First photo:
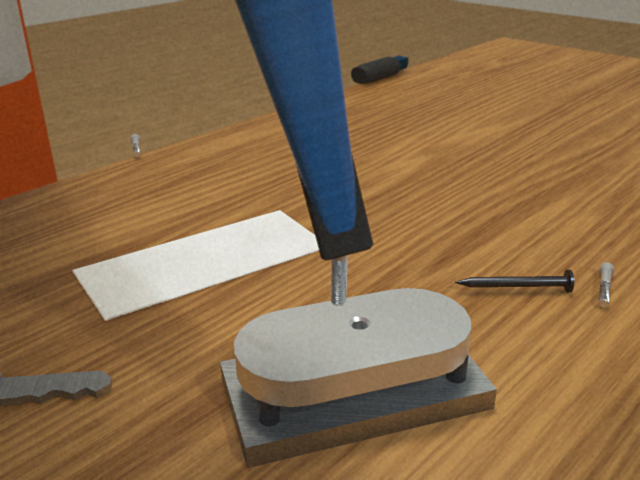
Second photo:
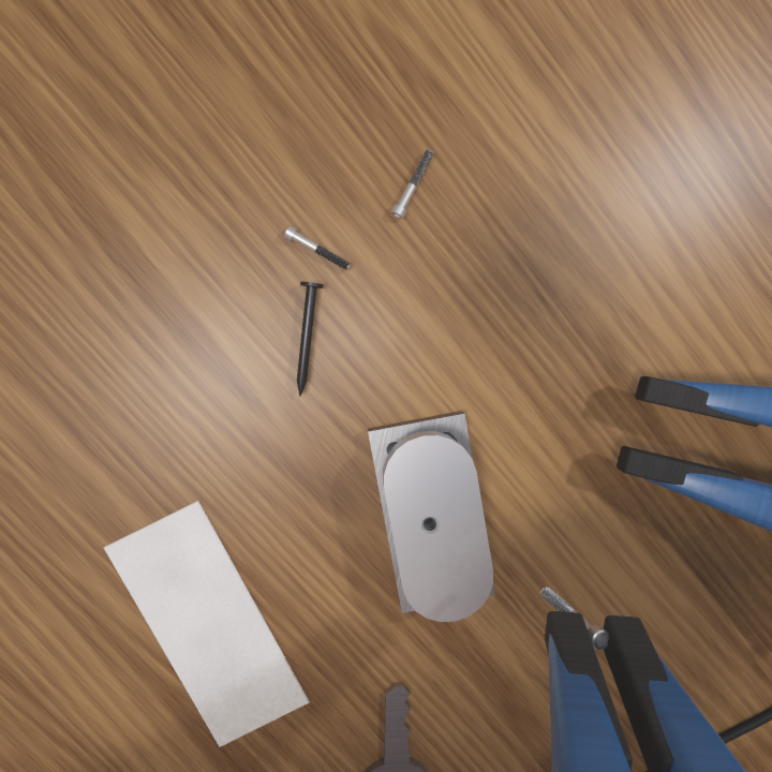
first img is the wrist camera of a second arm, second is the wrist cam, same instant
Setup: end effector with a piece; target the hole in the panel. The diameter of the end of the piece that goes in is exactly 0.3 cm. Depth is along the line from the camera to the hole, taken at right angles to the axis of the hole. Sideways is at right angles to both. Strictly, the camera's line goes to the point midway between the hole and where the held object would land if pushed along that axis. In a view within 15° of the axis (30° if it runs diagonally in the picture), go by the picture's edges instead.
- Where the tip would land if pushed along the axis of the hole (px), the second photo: (517, 552)

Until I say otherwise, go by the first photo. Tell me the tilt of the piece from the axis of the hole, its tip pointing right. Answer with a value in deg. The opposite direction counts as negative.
-1
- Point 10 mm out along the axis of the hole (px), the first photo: (360, 288)

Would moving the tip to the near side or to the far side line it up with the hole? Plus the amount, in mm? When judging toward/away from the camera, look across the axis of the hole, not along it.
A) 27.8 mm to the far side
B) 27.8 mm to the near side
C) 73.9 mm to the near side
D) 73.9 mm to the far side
A

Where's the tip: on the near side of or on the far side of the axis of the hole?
Near side
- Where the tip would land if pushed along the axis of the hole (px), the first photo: (338, 399)

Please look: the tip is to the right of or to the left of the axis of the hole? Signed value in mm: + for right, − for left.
-4.6
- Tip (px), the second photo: (545, 592)
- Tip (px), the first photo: (338, 301)
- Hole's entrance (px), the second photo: (430, 525)
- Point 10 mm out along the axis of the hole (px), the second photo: (434, 538)
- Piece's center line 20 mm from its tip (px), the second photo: (595, 635)

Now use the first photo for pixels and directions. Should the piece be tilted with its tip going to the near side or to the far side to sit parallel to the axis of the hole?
Near side

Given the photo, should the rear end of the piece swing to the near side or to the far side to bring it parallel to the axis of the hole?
Far side
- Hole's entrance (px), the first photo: (359, 323)
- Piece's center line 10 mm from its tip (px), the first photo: (339, 262)

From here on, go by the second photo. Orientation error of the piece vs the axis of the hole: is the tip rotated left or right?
Left

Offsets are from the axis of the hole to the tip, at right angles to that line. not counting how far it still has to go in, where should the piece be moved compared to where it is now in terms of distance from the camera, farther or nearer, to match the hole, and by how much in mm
nearer, 21.0 mm

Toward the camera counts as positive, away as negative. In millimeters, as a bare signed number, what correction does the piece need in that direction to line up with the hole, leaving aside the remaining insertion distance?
21.0
